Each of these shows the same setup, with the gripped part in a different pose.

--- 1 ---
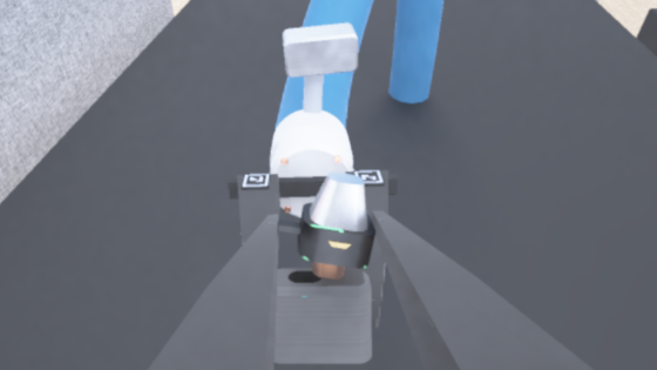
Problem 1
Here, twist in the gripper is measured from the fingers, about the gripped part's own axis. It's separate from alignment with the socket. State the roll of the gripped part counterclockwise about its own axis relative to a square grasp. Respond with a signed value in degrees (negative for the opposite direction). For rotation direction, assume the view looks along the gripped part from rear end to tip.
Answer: -0.1
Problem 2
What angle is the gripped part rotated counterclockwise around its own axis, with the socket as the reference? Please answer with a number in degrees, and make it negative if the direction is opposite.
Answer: 2.0
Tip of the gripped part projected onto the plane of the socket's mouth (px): (327, 276)

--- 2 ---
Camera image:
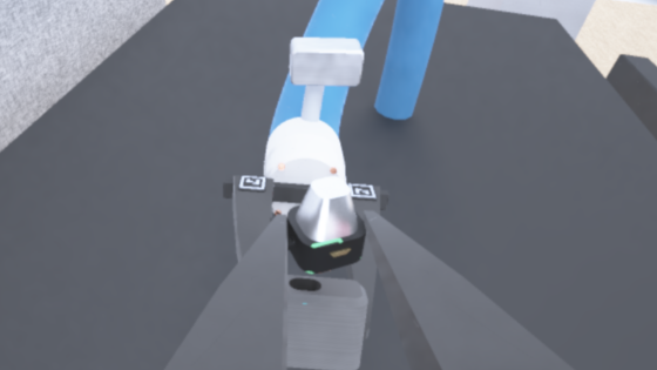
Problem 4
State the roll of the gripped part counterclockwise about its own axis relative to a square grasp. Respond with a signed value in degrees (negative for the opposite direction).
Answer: 21.4
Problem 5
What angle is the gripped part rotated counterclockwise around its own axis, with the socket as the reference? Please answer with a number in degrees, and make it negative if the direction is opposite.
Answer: 23.3
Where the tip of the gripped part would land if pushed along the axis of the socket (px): (319, 283)

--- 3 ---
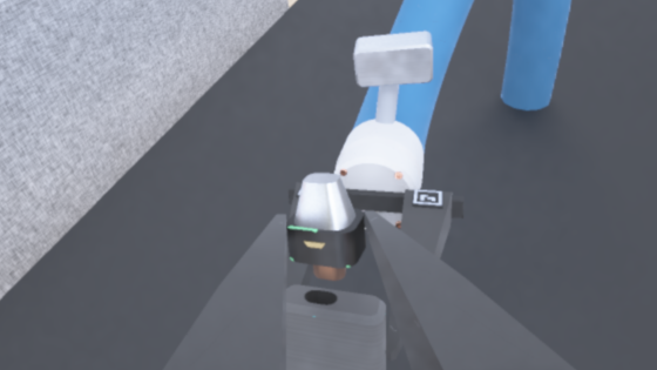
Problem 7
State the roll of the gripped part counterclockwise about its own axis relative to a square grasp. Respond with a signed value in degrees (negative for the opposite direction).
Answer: -23.7
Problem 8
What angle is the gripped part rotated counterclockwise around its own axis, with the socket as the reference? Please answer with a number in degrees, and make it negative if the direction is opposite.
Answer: -6.0
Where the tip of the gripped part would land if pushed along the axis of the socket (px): (330, 298)

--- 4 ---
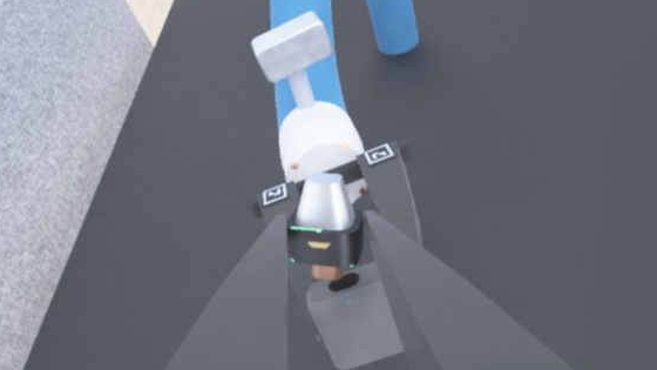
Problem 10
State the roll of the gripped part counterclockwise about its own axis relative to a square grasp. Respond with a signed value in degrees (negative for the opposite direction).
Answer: -15.6
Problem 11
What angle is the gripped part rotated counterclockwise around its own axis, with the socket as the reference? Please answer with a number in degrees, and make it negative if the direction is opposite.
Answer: -15.6
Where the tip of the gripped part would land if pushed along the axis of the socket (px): (334, 289)

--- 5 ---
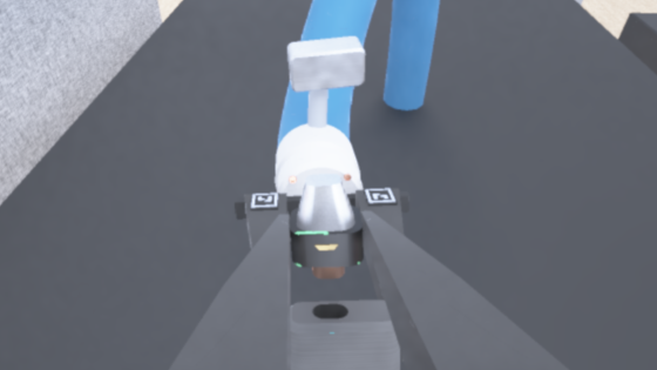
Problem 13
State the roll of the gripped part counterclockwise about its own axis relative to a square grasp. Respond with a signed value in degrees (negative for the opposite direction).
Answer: -3.7
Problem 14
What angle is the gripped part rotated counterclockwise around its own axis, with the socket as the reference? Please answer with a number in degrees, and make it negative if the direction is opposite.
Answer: -3.7
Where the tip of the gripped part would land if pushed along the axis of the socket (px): (329, 295)

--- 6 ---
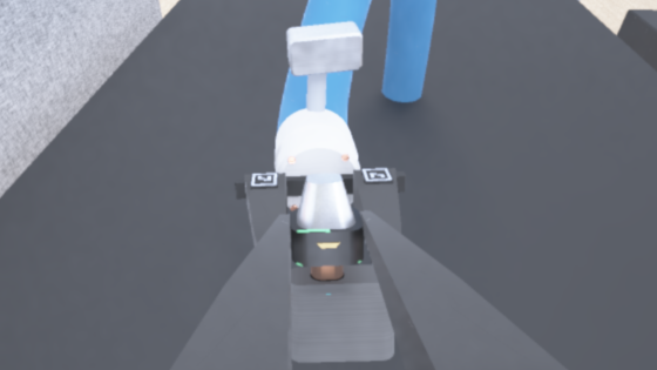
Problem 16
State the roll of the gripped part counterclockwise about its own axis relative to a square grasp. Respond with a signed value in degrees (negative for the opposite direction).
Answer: 0.0
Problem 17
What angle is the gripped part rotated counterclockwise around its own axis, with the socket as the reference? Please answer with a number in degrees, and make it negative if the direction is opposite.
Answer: 0.0
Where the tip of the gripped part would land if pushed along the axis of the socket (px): (327, 274)

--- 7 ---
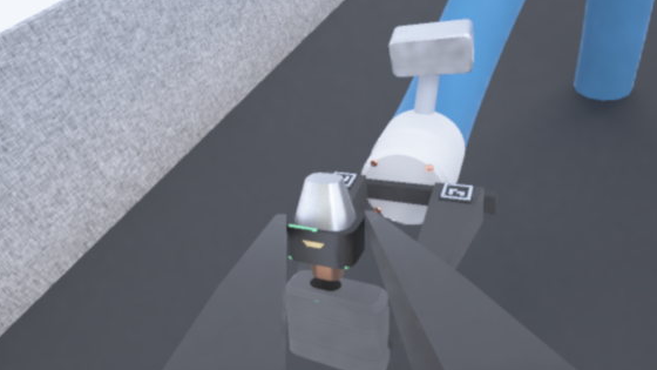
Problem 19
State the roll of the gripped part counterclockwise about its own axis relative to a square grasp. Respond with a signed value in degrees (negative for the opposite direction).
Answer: -24.8
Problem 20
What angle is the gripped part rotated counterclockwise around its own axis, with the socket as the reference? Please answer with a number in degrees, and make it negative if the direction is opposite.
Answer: 2.0
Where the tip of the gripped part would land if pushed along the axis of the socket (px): (328, 296)

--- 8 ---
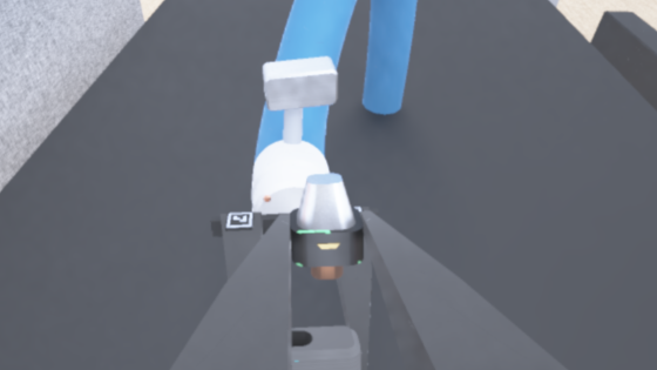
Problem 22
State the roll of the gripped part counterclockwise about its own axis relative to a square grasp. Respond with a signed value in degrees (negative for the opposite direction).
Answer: 0.0
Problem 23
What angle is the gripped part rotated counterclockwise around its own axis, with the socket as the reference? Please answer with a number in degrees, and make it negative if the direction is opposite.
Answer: -1.7
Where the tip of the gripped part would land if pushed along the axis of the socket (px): (328, 332)
